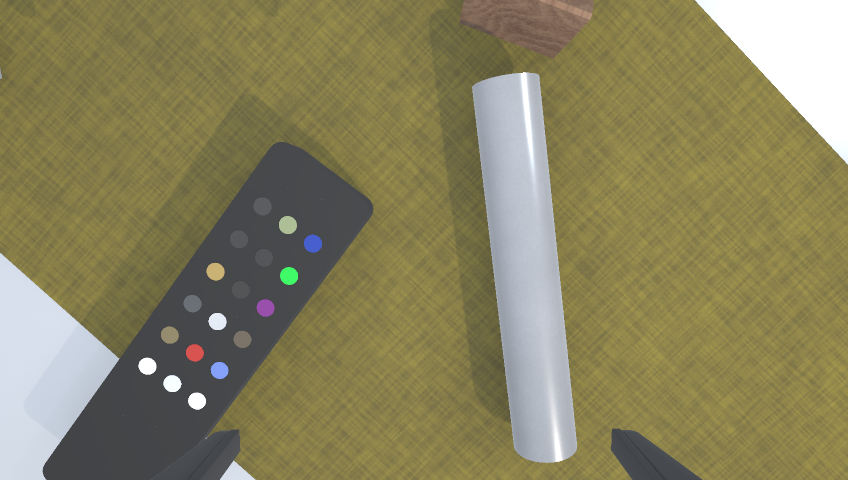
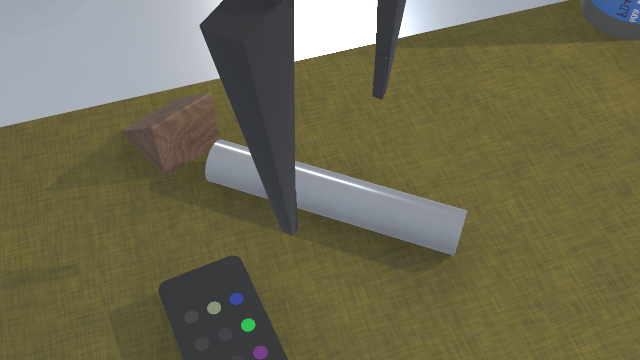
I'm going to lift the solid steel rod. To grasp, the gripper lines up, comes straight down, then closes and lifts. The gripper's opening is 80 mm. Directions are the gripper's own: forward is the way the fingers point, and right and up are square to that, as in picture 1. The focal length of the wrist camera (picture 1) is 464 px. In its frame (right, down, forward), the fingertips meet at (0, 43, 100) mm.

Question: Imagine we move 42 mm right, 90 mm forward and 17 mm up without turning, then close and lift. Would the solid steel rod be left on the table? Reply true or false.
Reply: false
